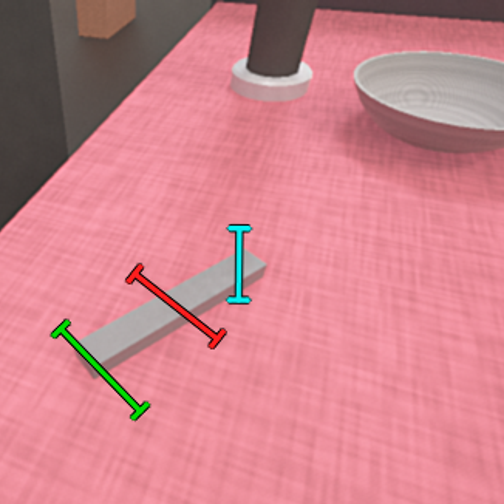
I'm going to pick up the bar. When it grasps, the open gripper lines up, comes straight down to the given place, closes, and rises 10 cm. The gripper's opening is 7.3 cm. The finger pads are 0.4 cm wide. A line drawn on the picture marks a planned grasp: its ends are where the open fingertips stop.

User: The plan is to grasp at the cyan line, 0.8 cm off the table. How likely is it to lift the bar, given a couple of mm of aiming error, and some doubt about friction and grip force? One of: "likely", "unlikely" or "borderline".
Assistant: unlikely
